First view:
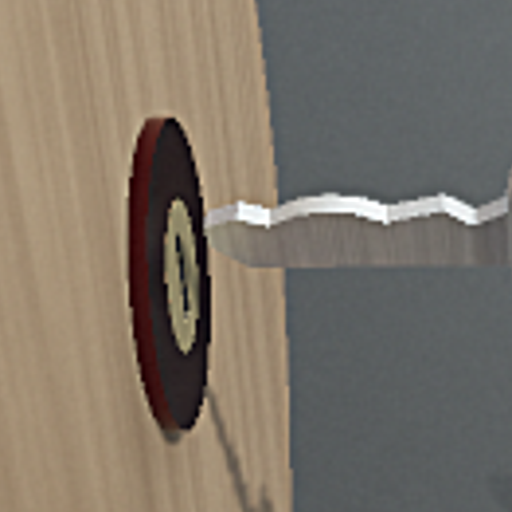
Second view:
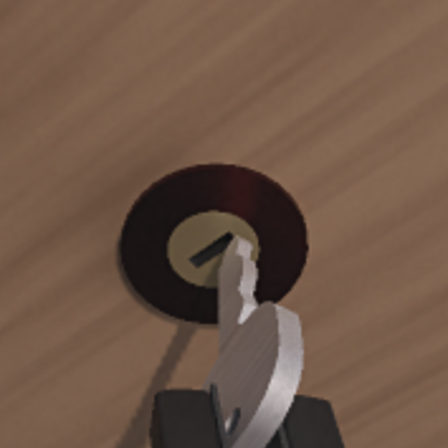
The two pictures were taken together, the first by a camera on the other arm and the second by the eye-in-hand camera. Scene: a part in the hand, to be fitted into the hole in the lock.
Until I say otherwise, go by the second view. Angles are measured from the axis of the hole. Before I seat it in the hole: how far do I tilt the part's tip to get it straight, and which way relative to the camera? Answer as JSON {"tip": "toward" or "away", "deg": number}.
{"tip": "toward", "deg": 3}

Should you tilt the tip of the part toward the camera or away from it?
toward

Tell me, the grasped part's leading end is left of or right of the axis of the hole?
right

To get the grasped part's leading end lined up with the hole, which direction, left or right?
left

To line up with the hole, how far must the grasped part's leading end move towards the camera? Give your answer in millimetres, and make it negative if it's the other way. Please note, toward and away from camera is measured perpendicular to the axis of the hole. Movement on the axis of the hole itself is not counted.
-3

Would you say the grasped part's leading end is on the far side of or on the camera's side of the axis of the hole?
camera's side

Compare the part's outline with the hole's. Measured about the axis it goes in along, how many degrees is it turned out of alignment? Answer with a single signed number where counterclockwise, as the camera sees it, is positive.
+22 degrees
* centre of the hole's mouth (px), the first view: [182, 276]
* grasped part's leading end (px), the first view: [208, 228]
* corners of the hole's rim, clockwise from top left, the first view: [179, 230], [189, 310], [185, 321], [174, 240]
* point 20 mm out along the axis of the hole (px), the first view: [406, 273]
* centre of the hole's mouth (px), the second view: [213, 250]
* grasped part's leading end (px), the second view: [237, 244]
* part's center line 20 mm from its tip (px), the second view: [240, 317]
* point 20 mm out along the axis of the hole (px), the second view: [215, 328]
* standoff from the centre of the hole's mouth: 3 mm
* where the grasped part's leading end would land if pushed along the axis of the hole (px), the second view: [237, 234]
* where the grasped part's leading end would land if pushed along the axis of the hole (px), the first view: [176, 229]
